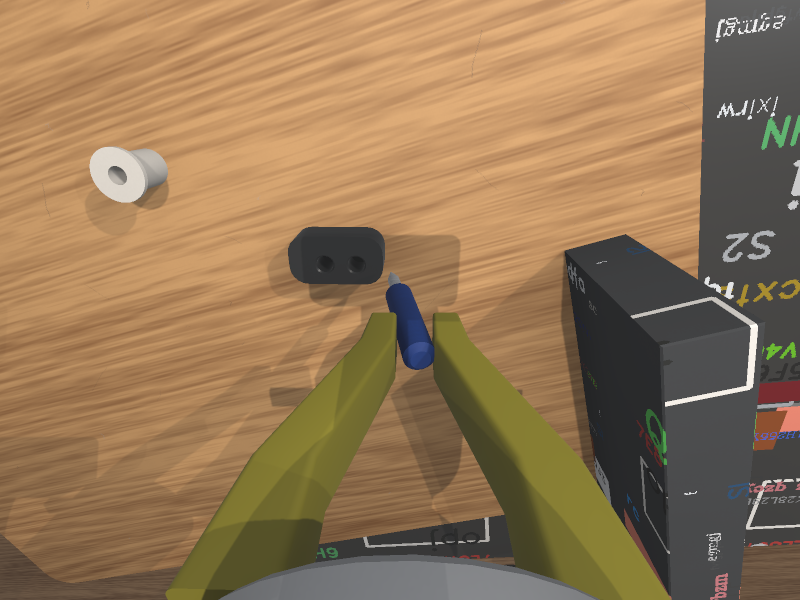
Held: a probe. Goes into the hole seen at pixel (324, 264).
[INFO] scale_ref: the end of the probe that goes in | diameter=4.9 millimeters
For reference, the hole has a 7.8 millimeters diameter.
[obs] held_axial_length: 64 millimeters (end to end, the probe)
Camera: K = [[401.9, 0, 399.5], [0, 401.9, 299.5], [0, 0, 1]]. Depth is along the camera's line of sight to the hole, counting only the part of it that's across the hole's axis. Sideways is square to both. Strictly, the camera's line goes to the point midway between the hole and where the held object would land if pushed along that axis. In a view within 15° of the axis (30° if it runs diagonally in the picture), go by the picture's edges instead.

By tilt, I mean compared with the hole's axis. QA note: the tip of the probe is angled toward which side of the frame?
Left
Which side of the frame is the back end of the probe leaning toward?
Right
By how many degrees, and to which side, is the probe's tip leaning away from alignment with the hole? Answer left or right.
11.1 degrees, left
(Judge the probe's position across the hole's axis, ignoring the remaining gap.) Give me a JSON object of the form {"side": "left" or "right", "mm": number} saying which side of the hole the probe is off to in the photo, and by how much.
{"side": "right", "mm": 29}
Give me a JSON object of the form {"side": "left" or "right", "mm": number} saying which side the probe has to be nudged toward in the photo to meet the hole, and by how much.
{"side": "left", "mm": 29}
